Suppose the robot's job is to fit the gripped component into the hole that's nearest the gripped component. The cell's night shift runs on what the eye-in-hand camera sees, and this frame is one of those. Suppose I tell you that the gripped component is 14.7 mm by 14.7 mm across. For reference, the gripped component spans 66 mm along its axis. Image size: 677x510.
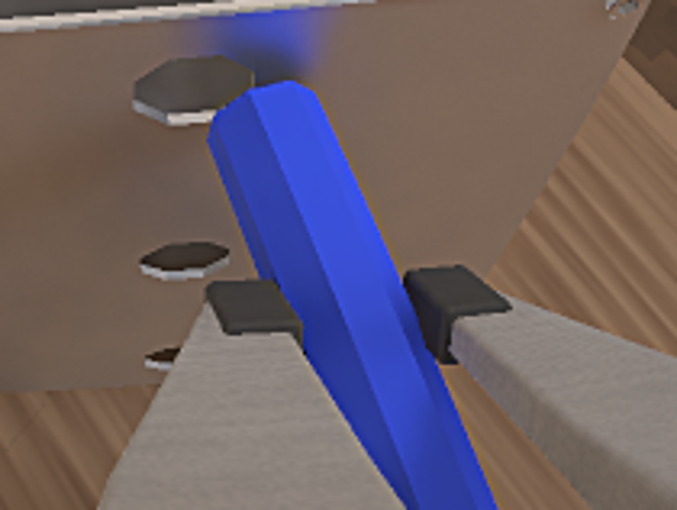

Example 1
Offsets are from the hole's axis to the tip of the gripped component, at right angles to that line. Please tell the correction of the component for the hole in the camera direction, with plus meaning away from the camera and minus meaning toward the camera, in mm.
-3 mm
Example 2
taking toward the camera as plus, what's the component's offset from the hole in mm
-3 mm
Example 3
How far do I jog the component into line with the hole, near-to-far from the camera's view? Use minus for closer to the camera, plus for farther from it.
-3 mm
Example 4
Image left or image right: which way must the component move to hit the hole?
Image left
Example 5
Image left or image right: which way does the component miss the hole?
Image right
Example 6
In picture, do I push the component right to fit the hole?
No
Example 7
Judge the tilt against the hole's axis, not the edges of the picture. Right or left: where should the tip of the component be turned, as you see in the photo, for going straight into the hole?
right
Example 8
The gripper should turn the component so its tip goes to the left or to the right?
So the tip goes to the right.
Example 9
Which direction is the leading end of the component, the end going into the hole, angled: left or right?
left
